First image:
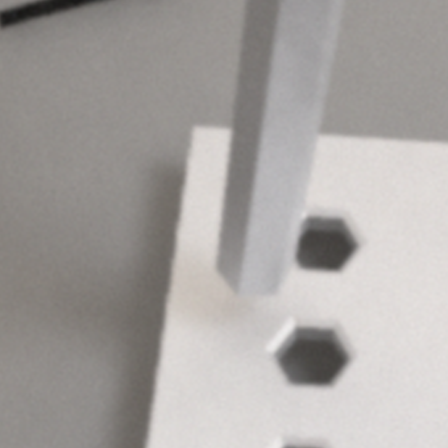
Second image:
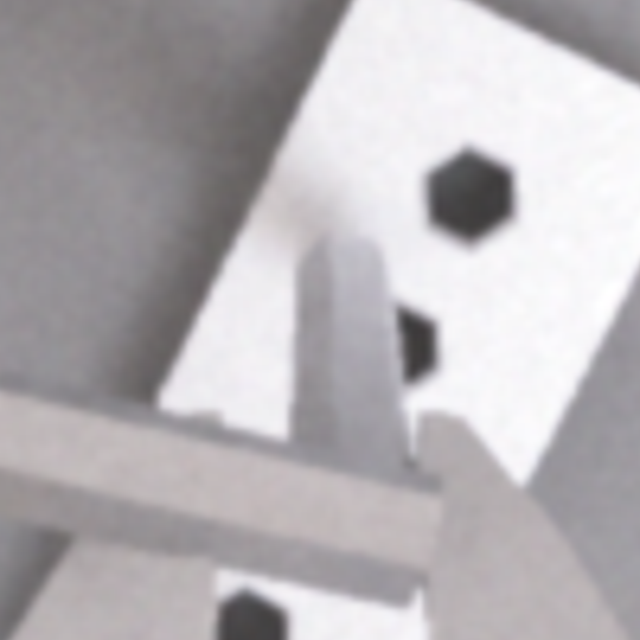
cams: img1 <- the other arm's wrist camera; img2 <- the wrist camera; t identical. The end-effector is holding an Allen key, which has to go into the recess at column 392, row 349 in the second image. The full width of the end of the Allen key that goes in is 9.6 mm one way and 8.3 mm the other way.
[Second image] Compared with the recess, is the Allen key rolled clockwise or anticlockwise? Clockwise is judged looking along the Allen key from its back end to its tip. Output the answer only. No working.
anticlockwise
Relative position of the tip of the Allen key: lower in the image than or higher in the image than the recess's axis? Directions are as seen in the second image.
higher
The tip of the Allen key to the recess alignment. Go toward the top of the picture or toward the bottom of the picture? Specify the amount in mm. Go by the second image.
down, 9 mm
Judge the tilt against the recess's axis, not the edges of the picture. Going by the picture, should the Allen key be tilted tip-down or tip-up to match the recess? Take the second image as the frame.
tip-down
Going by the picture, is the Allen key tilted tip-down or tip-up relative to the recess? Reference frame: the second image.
tip-up
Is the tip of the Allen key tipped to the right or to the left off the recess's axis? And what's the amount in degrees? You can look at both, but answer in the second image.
left, 7°
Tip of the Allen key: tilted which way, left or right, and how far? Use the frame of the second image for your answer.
7° to the left
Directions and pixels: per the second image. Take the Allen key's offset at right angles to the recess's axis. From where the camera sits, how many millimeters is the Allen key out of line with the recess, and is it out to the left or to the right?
4 mm, to the left
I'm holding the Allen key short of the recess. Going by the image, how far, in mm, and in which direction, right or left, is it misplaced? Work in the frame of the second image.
4 mm, left
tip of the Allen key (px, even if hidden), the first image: (253, 270)
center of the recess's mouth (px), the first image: (311, 352)
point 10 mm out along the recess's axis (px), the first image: (310, 309)
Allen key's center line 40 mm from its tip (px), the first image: (287, 53)
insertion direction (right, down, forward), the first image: [-0.03, 0.46, 0.89]
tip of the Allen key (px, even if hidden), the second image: (344, 274)
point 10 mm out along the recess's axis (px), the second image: (383, 370)
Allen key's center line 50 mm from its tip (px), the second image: (350, 427)
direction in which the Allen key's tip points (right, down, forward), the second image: [0.00, -0.20, 0.98]
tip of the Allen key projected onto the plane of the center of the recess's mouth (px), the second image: (352, 260)
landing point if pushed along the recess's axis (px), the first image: (256, 306)
